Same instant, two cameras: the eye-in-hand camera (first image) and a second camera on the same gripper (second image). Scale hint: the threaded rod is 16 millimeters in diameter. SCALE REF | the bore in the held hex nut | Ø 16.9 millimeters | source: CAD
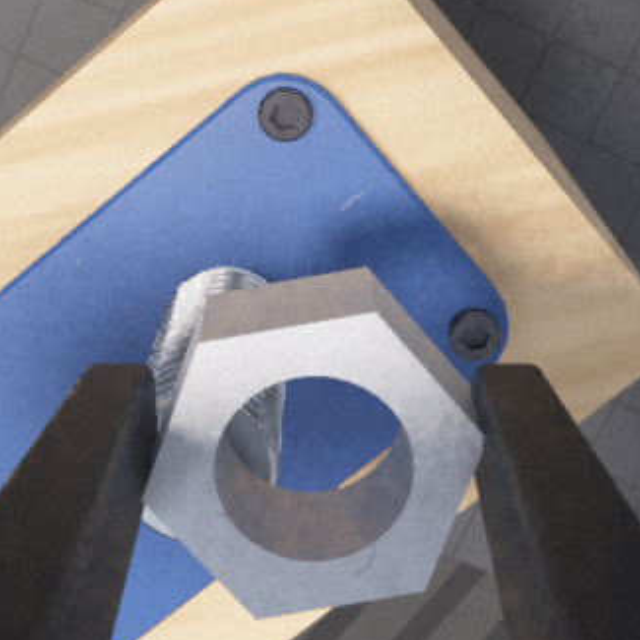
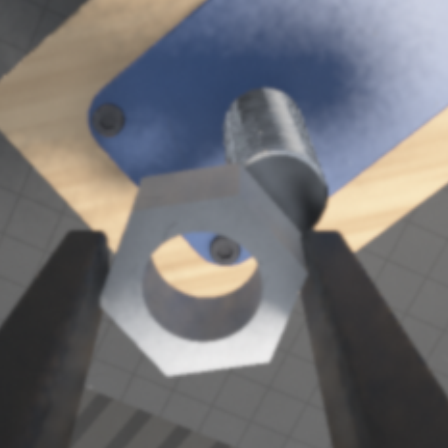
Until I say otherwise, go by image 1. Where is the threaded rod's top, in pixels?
(195, 472)

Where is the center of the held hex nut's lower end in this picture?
(311, 409)

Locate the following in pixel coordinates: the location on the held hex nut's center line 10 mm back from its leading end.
(313, 452)

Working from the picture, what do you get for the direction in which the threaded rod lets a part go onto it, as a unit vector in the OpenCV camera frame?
[0.00, -0.25, 0.97]

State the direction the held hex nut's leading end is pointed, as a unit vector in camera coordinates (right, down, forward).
[-0.03, -0.23, 0.97]

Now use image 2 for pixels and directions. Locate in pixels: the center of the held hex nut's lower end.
(205, 247)

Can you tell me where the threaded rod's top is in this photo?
(278, 199)

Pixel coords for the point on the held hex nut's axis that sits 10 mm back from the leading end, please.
(203, 276)

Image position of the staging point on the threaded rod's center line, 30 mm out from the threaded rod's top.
(296, 287)

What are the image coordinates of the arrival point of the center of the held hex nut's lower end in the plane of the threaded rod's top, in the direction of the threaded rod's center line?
(205, 242)

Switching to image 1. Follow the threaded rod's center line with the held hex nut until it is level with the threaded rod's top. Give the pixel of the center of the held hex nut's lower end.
(311, 402)

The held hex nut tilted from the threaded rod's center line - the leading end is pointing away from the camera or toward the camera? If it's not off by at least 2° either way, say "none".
none

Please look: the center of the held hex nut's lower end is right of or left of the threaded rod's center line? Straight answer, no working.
Right

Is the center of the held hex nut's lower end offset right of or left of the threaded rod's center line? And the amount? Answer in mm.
Right, 10 mm

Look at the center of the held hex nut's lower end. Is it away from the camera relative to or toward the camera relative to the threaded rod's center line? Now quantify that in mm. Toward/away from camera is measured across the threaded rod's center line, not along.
Toward, 9 mm

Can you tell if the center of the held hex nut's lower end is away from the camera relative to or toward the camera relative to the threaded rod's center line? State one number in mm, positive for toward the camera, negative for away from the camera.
9

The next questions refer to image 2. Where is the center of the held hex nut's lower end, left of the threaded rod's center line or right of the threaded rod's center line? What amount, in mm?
Left, 12 mm

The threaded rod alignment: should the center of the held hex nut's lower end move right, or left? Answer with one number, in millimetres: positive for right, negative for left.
12
